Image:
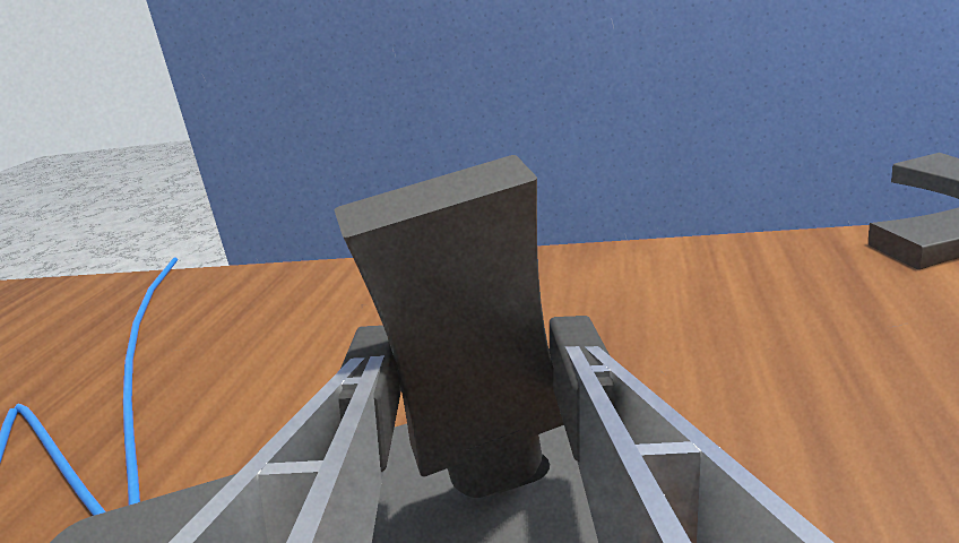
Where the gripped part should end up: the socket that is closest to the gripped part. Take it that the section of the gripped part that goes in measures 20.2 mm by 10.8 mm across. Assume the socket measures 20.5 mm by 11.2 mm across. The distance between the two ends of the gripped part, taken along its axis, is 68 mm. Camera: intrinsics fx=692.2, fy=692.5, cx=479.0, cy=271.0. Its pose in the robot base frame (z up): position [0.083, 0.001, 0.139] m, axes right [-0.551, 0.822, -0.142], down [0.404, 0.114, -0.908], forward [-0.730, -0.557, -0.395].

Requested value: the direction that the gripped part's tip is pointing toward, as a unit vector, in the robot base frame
[-0.17, -0.09, -0.98]
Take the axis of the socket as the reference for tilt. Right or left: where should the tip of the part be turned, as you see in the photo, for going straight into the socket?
left
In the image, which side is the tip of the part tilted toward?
Right
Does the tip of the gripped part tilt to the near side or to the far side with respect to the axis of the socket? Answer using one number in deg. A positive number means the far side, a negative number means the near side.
11
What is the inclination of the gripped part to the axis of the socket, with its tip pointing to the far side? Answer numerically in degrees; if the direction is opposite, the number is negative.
11
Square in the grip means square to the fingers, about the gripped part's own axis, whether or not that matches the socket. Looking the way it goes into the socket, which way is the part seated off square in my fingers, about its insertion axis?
Counterclockwise
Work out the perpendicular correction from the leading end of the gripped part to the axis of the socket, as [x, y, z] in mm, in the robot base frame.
[-4.3, -1.4, 0.0]
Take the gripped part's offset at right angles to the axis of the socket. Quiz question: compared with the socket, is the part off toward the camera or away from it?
Toward it
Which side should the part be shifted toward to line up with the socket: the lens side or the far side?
the far side
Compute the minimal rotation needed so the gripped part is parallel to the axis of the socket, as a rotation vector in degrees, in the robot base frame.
[5, -10, 0]
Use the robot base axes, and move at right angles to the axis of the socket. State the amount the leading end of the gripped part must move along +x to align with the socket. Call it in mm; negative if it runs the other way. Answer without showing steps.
-4.3
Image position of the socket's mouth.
(505, 472)
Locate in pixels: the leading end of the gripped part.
(497, 471)
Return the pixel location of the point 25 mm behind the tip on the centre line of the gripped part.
(478, 387)
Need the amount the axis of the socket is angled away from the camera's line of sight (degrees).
50
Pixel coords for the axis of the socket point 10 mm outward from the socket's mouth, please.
(499, 436)
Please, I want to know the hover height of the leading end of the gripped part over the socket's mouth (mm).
4.2
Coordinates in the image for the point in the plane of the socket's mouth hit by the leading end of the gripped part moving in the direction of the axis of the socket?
(500, 487)
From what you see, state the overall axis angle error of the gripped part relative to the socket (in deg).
11
